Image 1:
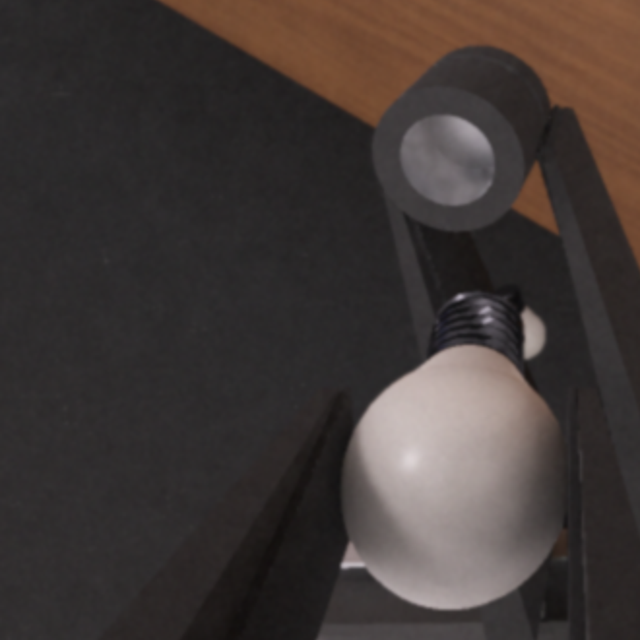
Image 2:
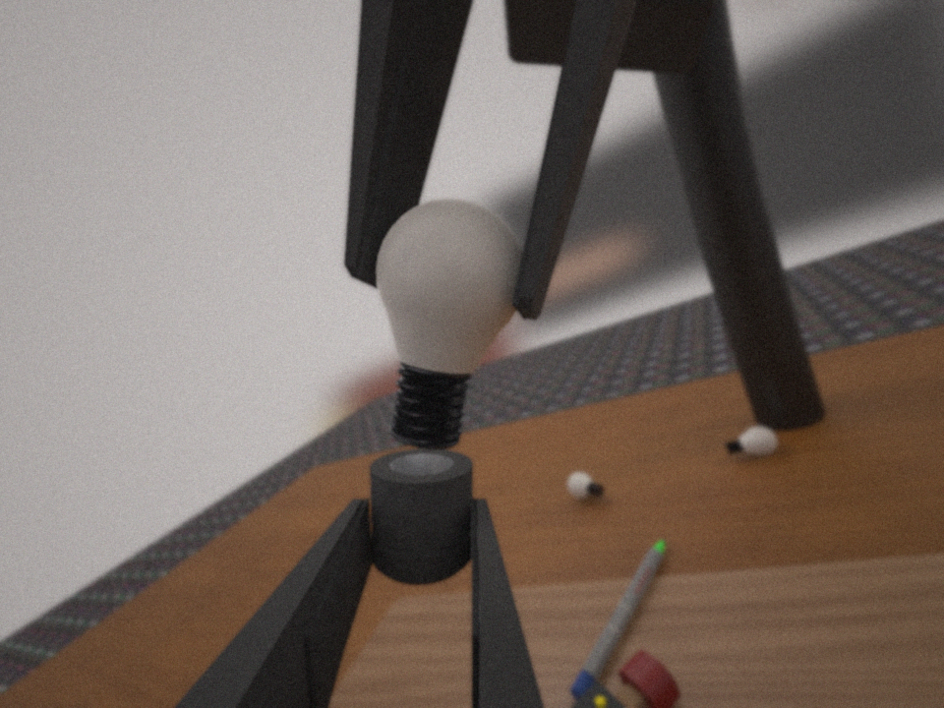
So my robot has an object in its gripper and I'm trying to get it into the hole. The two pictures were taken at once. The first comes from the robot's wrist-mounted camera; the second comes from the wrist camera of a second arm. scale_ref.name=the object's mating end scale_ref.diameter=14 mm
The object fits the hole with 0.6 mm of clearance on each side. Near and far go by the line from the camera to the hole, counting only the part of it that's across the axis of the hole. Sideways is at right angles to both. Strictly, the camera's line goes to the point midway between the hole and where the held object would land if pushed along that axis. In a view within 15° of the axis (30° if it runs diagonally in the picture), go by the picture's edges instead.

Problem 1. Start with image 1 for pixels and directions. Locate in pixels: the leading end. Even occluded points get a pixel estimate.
x=479, y=328
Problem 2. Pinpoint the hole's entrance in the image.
x=447, y=161
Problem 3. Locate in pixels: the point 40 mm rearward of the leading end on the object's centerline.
x=447, y=547
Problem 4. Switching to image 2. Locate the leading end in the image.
x=424, y=437
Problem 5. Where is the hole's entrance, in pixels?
x=422, y=463
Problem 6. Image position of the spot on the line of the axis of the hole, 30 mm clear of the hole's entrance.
x=420, y=338
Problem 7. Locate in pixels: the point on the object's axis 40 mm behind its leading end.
x=461, y=220
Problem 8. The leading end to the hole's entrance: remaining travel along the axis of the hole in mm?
12.8 mm
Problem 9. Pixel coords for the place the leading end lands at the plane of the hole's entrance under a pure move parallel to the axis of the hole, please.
x=424, y=503
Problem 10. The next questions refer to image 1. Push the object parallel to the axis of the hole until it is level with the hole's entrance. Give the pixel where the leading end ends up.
x=500, y=283
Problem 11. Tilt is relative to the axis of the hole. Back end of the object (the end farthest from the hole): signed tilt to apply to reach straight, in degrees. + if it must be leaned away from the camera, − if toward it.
5°
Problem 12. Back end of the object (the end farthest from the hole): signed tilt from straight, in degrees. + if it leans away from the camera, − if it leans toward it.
-5°
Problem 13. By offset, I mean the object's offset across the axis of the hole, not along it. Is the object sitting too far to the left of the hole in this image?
No
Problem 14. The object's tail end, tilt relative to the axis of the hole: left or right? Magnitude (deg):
right, 9 deg
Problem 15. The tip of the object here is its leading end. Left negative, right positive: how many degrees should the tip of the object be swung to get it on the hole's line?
9°
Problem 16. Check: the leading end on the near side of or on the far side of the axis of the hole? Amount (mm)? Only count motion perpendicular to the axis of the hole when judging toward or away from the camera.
far side, 14.5 mm
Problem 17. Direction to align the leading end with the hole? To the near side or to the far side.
near side
